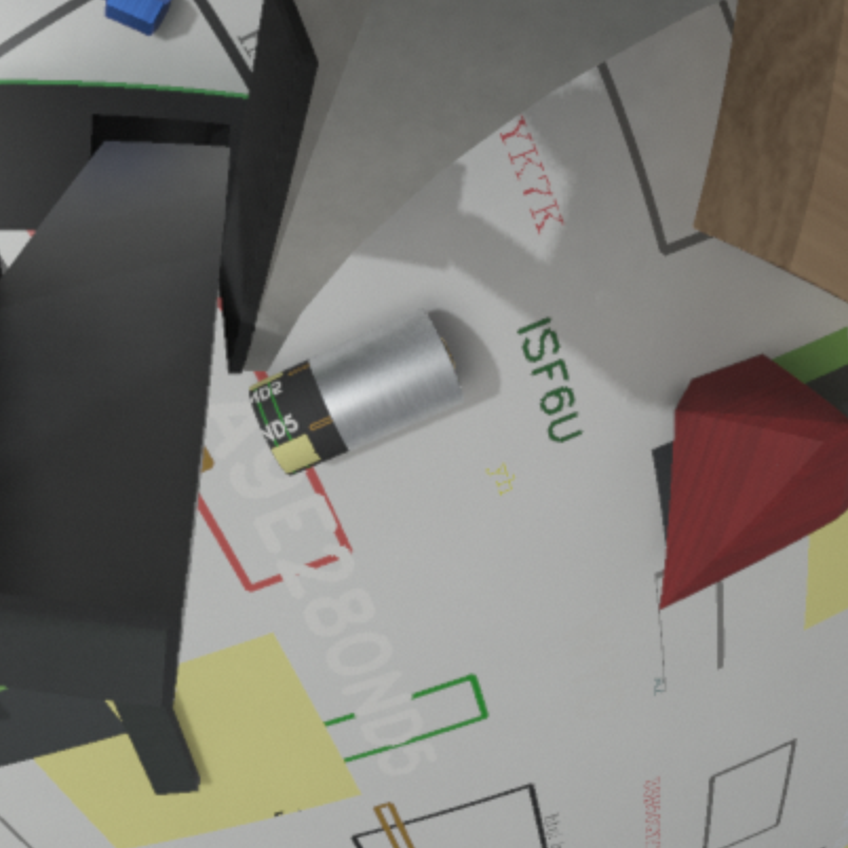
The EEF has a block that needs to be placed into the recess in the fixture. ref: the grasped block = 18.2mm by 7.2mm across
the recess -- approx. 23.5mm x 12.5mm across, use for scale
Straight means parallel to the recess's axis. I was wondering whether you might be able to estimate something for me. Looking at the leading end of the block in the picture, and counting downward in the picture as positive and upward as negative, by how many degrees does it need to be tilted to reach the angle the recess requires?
+9°
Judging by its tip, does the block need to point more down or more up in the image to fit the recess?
down
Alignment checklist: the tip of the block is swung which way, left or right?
right
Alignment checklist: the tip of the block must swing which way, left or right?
left
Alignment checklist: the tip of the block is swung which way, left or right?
right
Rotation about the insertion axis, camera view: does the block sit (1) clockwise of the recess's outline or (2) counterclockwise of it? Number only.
2
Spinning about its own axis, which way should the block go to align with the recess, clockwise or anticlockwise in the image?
It should go clockwise.
